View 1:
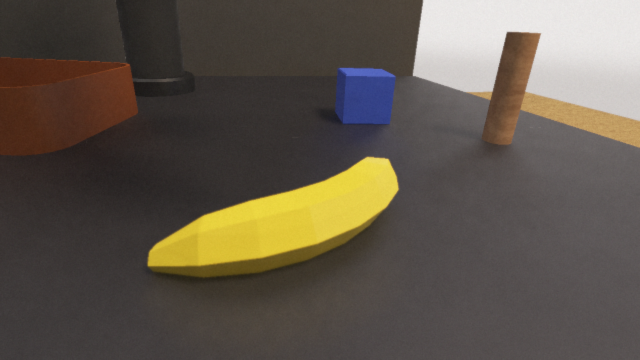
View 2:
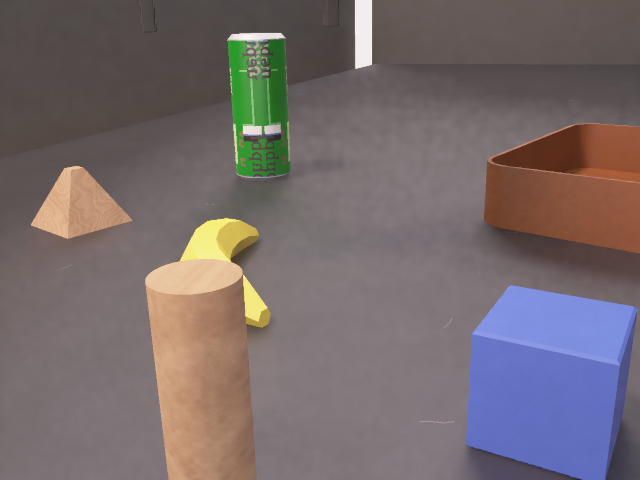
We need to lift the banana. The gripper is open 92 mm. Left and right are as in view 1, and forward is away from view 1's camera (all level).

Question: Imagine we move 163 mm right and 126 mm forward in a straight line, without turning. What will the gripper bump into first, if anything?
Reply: Nothing
